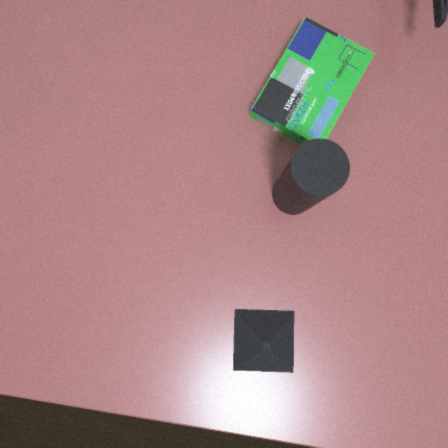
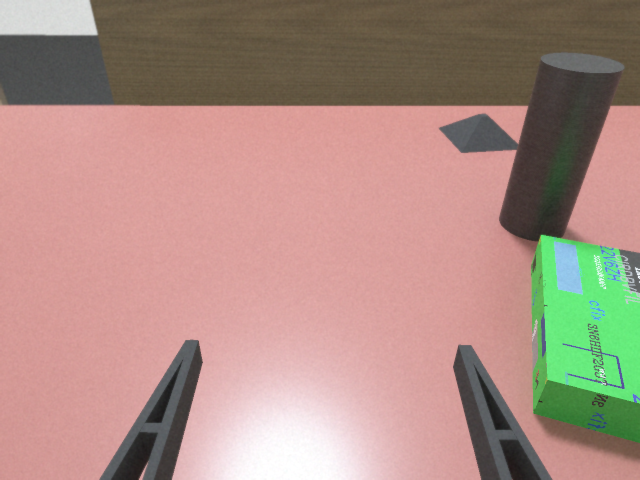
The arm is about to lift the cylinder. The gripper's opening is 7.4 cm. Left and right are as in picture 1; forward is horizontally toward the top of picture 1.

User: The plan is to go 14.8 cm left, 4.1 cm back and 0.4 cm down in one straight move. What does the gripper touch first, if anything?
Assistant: Nothing
